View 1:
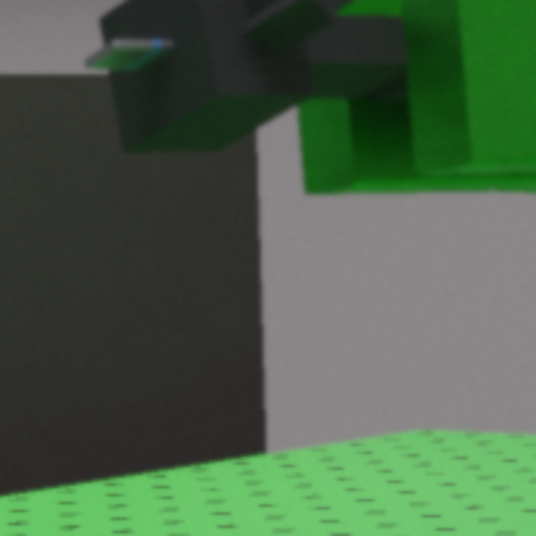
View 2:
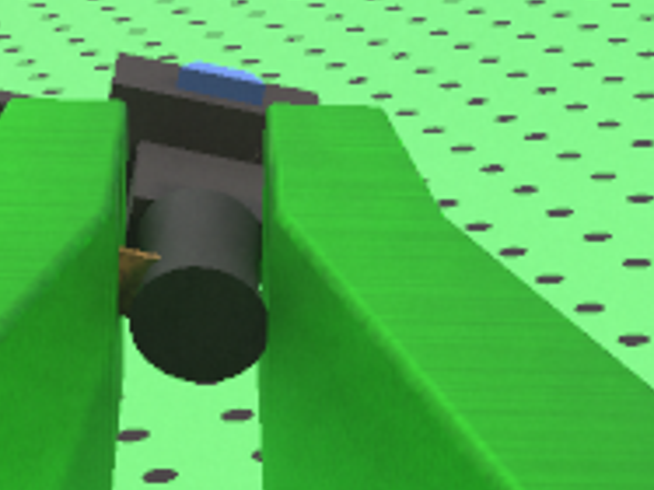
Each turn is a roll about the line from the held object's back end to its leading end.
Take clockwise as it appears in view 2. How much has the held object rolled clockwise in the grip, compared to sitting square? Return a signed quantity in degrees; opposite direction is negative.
+11
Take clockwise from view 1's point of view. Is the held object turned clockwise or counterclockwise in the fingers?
counterclockwise
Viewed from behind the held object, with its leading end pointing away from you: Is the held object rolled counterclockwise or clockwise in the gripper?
clockwise
